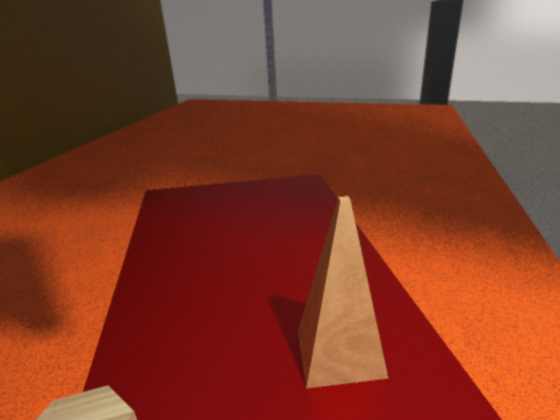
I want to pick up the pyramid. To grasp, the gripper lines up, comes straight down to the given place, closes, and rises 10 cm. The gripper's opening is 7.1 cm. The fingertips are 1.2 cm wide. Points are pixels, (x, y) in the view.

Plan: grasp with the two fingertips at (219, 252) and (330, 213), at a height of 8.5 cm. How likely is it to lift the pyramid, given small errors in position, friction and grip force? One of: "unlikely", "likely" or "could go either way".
unlikely
